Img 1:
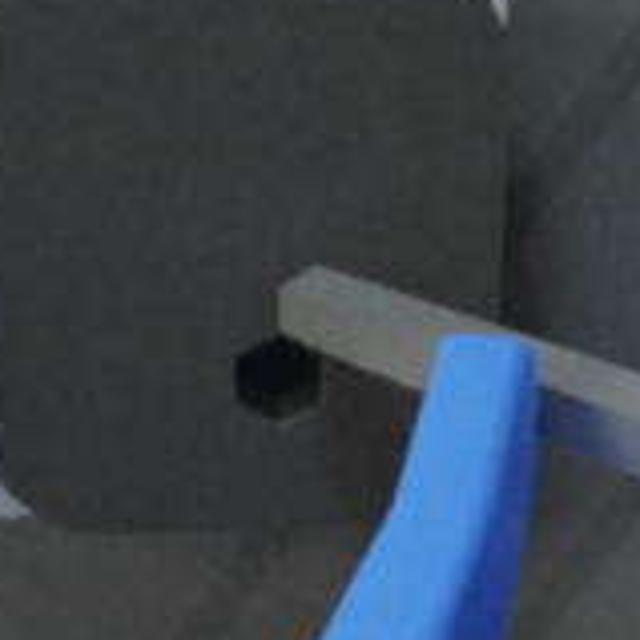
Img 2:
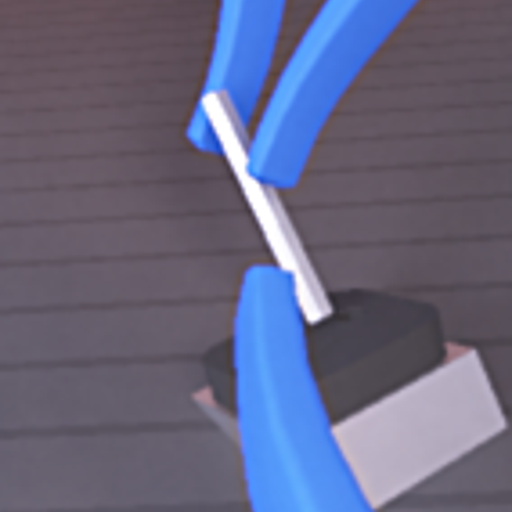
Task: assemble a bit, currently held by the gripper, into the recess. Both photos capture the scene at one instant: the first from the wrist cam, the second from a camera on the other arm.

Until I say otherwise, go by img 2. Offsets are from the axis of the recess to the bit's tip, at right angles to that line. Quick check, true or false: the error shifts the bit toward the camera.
True

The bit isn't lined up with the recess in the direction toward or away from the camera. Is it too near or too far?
Too near

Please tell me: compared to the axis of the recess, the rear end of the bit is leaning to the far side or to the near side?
Far side

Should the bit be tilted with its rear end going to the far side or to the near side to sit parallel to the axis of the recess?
Near side
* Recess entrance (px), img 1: (280, 380)
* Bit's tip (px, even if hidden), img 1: (312, 305)
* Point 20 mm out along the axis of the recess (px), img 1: (299, 437)
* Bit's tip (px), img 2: (321, 318)
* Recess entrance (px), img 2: (349, 314)
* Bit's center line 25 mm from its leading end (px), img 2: (283, 239)
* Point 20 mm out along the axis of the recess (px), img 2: (335, 248)
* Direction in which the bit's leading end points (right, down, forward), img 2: [0.42, 0.90, -0.08]
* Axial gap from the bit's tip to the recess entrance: 1 mm
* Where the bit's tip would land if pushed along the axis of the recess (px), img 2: (322, 322)
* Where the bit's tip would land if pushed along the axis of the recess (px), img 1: (311, 302)

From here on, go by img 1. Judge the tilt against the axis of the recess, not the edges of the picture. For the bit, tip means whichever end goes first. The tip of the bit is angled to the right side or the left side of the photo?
It is angled to the left side.

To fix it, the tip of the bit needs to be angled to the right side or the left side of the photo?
It needs to be angled to the right side.
